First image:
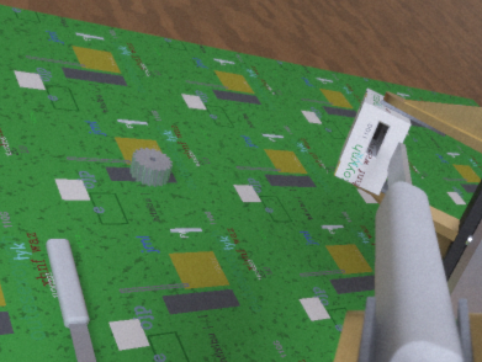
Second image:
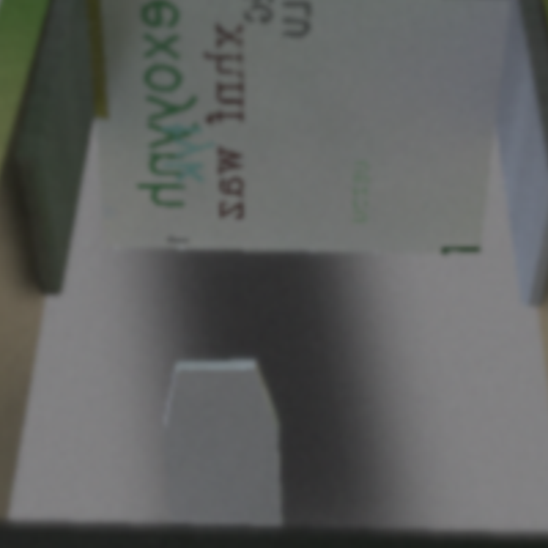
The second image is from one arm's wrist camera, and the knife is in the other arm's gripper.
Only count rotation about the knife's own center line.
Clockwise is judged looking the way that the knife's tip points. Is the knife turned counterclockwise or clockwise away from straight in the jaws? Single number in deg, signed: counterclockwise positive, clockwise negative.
-26
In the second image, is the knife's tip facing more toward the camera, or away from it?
toward
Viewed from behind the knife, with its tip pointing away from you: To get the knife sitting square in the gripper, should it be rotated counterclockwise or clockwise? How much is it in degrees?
counterclockwise, 26°
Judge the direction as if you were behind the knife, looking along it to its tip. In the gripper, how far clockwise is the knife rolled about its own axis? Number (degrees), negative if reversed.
+26
